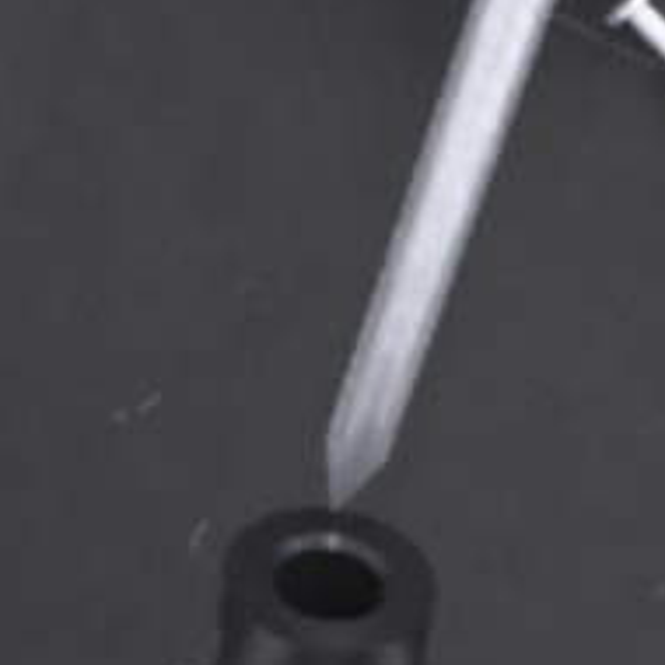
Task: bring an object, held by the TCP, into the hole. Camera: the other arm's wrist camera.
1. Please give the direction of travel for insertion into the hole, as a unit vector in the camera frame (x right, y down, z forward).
[-0.06, 0.81, 0.58]
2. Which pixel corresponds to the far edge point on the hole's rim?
(335, 541)
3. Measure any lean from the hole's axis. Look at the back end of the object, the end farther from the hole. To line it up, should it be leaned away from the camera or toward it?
Away
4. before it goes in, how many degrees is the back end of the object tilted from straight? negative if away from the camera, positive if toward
+7°
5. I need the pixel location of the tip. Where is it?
(335, 508)
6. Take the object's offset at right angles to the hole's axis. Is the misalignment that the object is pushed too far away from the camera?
Yes
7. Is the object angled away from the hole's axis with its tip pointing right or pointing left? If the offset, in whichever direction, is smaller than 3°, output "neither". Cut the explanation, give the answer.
Left
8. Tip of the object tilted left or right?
Left
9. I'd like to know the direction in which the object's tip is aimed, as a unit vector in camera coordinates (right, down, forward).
[-0.17, 0.71, 0.68]
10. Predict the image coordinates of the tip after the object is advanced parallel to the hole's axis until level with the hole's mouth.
(334, 514)
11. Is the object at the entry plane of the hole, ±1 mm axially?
Yes
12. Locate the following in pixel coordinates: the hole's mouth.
(329, 576)
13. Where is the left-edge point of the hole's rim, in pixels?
(275, 567)
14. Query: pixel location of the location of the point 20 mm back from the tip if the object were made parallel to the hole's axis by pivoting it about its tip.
(385, 167)
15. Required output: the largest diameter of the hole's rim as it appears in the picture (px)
111
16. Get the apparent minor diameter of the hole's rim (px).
73
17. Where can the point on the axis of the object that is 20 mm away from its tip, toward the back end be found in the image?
(440, 209)
